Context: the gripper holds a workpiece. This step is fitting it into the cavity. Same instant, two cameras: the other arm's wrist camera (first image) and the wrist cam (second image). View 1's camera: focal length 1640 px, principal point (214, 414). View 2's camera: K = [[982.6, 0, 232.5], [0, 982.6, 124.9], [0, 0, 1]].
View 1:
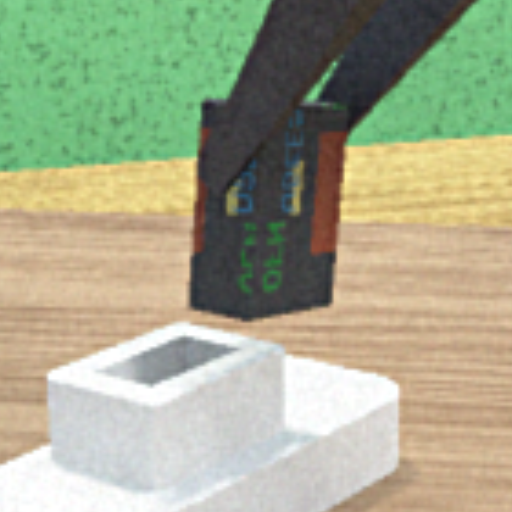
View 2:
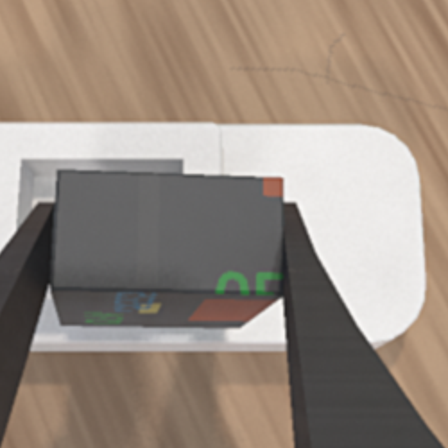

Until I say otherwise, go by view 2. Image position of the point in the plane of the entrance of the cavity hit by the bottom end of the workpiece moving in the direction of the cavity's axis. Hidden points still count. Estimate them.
(157, 291)
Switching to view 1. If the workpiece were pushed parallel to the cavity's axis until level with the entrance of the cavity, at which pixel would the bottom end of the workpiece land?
(261, 361)
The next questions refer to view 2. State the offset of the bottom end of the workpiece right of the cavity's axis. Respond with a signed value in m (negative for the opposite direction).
+0.0102
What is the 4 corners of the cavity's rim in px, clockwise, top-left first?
(20, 158), (183, 158), (182, 245), (14, 245)
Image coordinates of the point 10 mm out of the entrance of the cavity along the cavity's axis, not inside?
(92, 186)
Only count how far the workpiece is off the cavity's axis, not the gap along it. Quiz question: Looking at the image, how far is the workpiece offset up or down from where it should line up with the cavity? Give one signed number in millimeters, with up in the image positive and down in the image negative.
-15.6 mm
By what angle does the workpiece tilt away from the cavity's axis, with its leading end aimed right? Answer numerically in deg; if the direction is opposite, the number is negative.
-8
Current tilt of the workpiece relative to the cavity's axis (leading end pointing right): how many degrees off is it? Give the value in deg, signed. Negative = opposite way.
-8
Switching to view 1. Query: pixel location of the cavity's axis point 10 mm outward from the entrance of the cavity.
(166, 311)
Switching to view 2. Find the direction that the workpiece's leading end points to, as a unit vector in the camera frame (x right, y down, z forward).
[-0.13, 0.30, 0.94]
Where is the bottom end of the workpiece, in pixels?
(152, 280)
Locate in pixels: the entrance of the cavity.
(100, 201)
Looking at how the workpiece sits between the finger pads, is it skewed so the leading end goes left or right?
Left
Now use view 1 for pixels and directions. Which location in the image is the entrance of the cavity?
(167, 360)
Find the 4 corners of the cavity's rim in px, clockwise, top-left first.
(90, 372), (183, 334), (242, 348), (151, 387)
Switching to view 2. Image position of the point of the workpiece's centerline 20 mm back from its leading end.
(160, 259)
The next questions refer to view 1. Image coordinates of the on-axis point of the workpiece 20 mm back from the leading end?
(269, 205)
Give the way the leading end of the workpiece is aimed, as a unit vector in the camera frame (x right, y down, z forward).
[-0.07, 0.96, 0.26]
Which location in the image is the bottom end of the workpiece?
(260, 307)
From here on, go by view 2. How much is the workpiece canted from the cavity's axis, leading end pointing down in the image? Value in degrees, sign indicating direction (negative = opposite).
0
